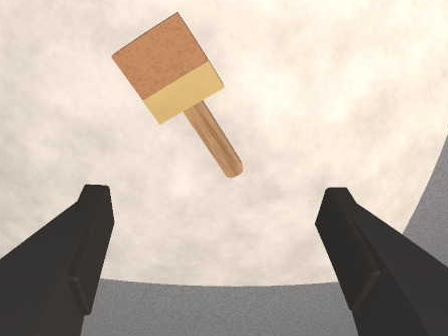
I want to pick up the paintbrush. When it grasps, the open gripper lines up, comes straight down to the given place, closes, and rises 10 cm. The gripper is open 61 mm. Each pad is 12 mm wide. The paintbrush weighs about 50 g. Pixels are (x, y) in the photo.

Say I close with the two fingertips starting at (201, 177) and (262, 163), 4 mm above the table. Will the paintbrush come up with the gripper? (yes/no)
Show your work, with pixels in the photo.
Way in: clear.
The fingers overlap it by 8 mm from their tips.
Width at the pads: 18 mm
Once gripped, the pads press on it about 5° from head-on.
Weight: about 50 g
Center of mass: (184, 92), 90 mm horizontally from the middle of where it's gripped
The pads can hold that.
Answer: yes
